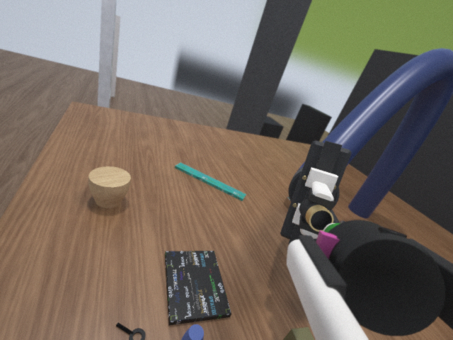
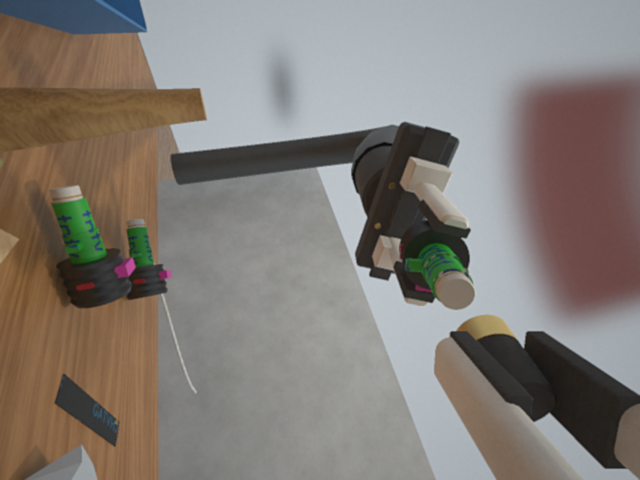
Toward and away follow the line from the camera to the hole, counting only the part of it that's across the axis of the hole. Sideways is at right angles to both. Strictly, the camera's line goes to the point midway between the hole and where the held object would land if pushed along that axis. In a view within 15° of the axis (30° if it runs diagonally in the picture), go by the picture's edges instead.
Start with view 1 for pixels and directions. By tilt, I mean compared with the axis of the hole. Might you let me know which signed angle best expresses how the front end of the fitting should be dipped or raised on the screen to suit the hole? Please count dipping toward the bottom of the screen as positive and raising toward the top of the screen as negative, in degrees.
-11°

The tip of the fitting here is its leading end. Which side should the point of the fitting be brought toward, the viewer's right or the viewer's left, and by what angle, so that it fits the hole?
The viewer's left, 10°

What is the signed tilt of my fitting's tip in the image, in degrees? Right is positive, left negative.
10°

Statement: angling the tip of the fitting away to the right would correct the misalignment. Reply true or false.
false
